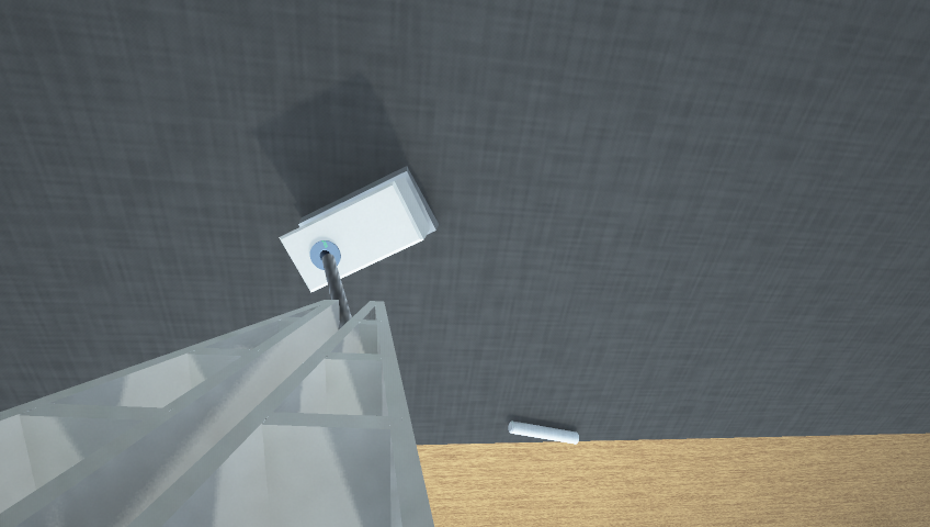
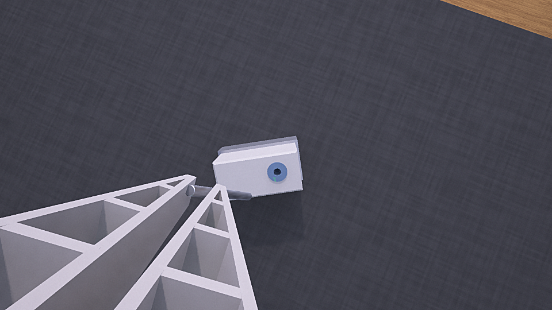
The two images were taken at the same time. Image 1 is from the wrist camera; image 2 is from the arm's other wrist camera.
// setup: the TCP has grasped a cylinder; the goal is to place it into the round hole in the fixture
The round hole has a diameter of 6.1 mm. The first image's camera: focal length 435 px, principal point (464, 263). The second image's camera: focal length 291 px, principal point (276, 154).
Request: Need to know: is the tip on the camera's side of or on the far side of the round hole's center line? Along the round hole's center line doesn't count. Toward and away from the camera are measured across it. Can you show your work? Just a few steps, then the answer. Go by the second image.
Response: The second image: tip at (248, 196), round hole at (277, 172)
The first image: tip at (328, 258), round hole at (325, 255)
Let g be the gap along the axis, d the offset away from the second image's camera, and s the offset to the right in the second image
s ≈ -18.4 mm
In the second image it looks 16.8 mm out along the axis: 0.27 g + 0.95 d + 0.14 s = 16.8
In the first image it looks -0.3 mm out along the axis: 0.39 g - 0.42 d + 0.82 s = -0.3
Solving: g = 45.8 mm, d = 7.4 mm
So: Far side
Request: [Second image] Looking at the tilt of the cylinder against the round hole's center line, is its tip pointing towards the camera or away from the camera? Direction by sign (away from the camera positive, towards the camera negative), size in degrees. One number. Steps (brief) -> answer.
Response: Tip at (248, 196)
50 mm back along its center line: (210, 192)
If it were straight, that would be at (238, 230)
The difference has a component of 28.3 px towards the camera
At about 1.81 px/mm, that's 28.3 / 1.81 = 15.6 mm
Its rear end leans asin(15.6 / 50) = 18° that way, so its tip points away from the camera
So: 18
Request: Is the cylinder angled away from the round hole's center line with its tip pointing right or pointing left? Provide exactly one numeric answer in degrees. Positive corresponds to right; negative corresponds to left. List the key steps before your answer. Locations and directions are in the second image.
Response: Tip at (248, 196)
50 mm back along its center line: (210, 192)
If it were straight, that would be at (238, 230)
The difference has a component of 34.3 px left
At about 1.95 px/mm, that's 34.3 / 1.95 = 17.6 mm
Its rear end leans asin(17.6 / 50) = 21° that way, so its tip points right
So: 21
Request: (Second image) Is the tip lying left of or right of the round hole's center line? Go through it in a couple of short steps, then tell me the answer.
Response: Tip at (248, 196), round hole at (277, 172)
Gap along the axis ≈ 45.9 mm
Pushed straight in, it lands at (254, 177)
Its miss has a component of 22.1 px left
Scale that way ≈ 1.2 px/mm
Offset = 22.1 / 1.2 = 18.4 mm
So: Left
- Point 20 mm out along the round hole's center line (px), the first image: (311, 264)
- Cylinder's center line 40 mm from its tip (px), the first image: (341, 310)
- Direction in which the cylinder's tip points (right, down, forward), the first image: [-0.37, -0.48, 0.80]
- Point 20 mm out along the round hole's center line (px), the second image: (277, 179)
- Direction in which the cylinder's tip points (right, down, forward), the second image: [0.31, 0.17, 0.94]
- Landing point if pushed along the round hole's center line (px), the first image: (355, 238)
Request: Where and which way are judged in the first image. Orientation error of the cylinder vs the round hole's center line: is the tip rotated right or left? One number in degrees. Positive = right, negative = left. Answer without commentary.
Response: -23
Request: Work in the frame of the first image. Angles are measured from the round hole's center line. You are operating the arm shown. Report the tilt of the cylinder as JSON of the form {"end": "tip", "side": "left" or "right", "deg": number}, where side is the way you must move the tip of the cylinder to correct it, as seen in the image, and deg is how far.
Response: {"end": "tip", "side": "right", "deg": 23}
